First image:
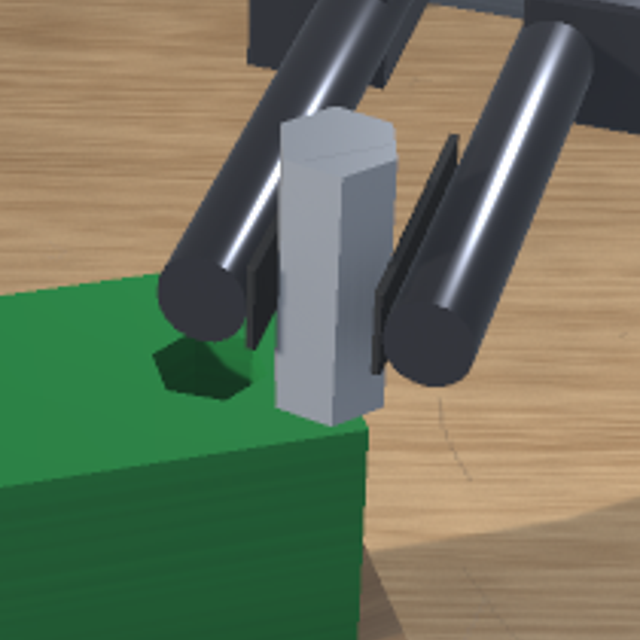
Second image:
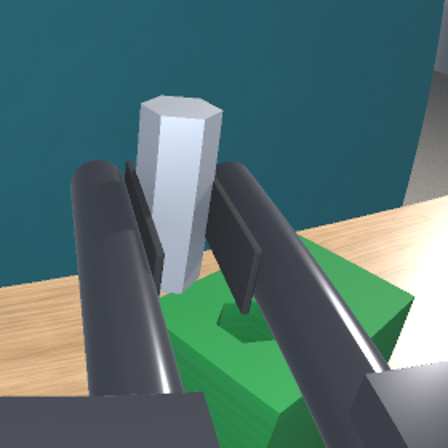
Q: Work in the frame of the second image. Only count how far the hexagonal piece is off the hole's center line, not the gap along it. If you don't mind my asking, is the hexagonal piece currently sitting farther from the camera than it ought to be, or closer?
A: farther
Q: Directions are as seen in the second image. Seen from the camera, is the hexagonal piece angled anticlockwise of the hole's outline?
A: No
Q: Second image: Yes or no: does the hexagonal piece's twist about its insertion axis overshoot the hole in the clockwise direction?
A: Yes
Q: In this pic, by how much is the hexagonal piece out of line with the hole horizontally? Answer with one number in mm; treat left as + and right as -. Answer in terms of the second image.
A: +23 mm
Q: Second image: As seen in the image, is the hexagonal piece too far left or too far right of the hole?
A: Too far left
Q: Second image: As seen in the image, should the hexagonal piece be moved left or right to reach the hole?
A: Right
